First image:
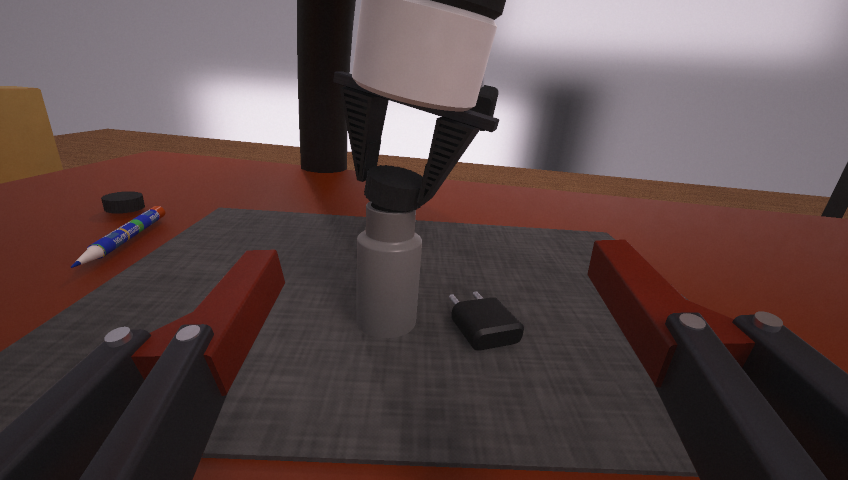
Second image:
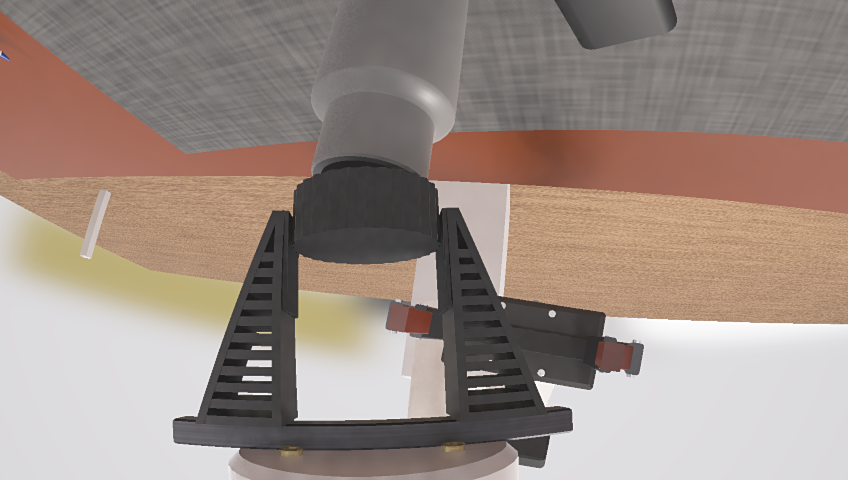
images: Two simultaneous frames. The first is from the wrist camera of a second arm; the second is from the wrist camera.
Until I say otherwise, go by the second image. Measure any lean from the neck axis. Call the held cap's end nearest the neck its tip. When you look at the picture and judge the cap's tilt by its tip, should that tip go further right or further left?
The tip should go further right.
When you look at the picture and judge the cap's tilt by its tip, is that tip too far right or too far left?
The tip is too far left.
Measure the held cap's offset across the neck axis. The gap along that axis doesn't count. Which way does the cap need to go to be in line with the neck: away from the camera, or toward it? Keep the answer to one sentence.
It needs to go away from the camera.
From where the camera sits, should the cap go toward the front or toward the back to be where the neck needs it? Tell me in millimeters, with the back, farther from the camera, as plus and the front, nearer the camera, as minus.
+2.2 mm
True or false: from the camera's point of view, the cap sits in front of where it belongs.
True
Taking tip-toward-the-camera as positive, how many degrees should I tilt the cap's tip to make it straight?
-2 degrees
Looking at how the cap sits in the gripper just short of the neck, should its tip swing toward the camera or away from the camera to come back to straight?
Its tip should swing 2° away from the camera.
